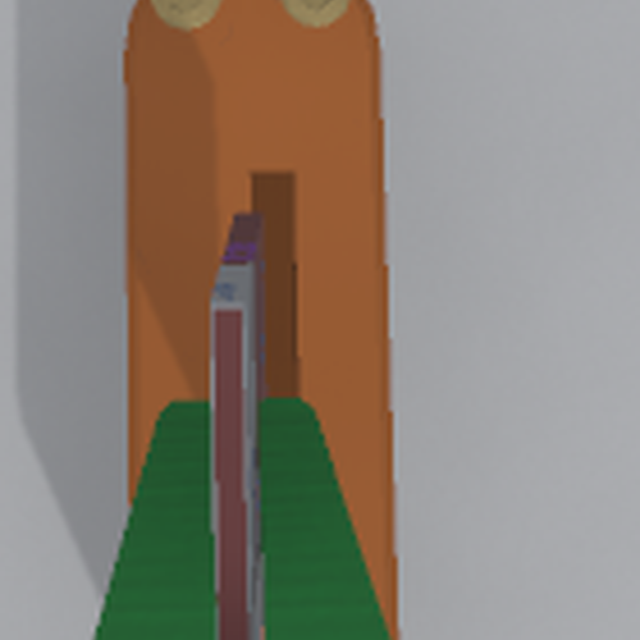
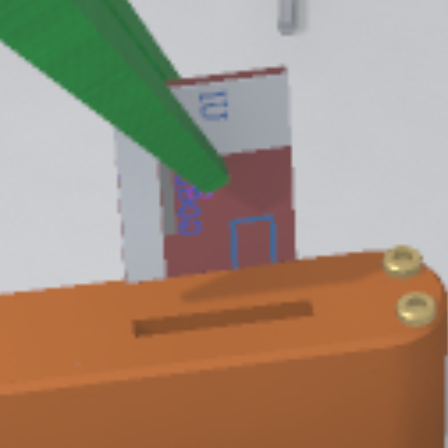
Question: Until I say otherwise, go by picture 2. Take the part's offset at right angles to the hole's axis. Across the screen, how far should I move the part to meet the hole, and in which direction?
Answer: 1.6 mm to the right

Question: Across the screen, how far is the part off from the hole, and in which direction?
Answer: 1.6 mm to the left

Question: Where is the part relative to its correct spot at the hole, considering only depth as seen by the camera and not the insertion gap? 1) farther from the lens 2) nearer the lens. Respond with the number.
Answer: 1

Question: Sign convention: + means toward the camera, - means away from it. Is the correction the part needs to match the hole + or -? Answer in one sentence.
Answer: The correction is +.

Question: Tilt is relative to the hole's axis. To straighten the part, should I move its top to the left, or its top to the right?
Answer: Top to the right

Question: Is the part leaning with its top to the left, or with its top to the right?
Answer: Top to the left

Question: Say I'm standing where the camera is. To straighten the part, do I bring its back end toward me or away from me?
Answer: Toward
